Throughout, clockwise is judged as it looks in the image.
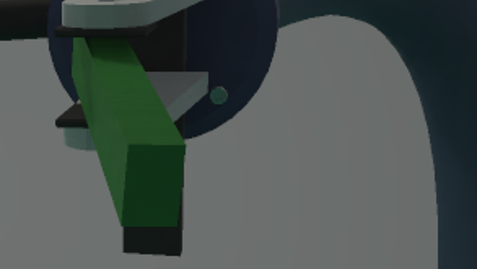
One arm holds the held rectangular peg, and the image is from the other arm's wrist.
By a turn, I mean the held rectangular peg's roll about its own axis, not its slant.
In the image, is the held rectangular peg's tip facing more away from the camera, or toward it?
toward

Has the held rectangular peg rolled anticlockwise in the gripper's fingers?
no
